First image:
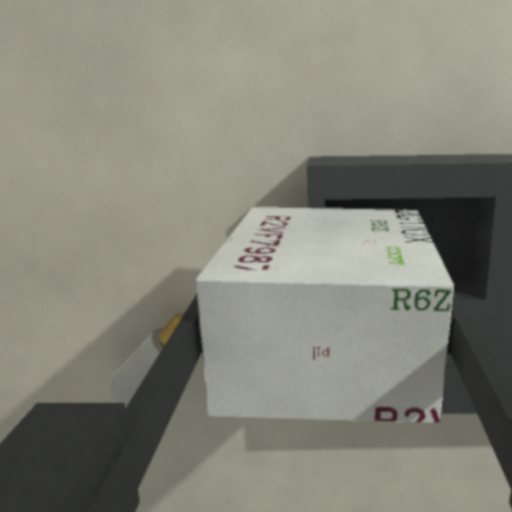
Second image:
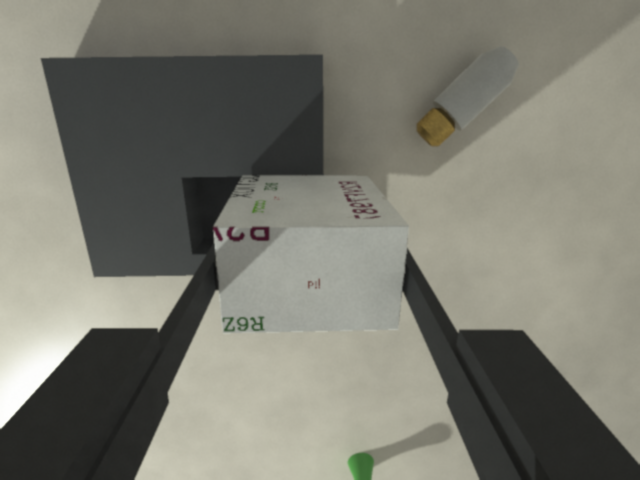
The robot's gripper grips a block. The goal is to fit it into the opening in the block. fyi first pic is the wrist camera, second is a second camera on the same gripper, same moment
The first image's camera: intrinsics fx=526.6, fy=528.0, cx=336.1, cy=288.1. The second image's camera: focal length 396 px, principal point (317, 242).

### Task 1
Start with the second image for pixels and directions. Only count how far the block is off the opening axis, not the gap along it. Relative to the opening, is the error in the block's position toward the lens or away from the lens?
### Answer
Toward the lens
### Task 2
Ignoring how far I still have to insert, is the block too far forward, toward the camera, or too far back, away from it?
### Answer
It's too far forward.
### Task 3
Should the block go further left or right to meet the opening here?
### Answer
left
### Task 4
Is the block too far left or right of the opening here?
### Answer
right
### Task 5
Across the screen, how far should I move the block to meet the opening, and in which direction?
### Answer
24.8 mm to the left
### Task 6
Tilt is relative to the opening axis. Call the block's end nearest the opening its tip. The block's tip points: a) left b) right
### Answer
a
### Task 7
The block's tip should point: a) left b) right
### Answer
b
